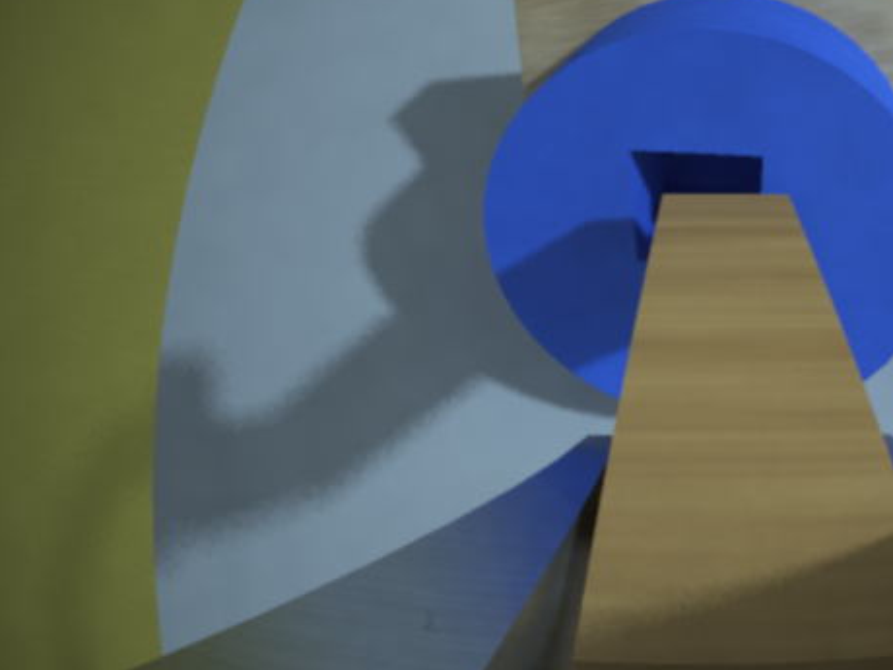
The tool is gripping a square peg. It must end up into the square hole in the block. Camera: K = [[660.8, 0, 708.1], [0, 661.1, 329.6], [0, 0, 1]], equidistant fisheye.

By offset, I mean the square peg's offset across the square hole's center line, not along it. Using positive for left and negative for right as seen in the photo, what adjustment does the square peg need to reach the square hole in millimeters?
+9 mm
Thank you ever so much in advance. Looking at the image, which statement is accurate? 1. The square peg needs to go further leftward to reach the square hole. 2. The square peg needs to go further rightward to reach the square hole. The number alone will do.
1
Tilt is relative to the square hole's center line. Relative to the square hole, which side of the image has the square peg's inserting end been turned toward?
Left
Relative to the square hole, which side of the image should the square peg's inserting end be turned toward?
Right
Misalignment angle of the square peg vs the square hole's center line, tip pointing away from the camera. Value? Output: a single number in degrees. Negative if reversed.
13
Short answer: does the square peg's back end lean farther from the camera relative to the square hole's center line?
no
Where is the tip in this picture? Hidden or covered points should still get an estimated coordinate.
[725, 251]
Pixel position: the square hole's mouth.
[695, 211]
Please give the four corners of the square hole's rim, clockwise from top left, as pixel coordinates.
[629, 150], [763, 156], [757, 268], [636, 260]
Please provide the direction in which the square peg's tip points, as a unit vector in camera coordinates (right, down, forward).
[0.00, -0.47, 0.88]
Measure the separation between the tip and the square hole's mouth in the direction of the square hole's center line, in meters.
0.015 m
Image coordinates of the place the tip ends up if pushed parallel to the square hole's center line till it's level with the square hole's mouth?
[730, 220]
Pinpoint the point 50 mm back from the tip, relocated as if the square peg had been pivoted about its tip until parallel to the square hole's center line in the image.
[699, 402]
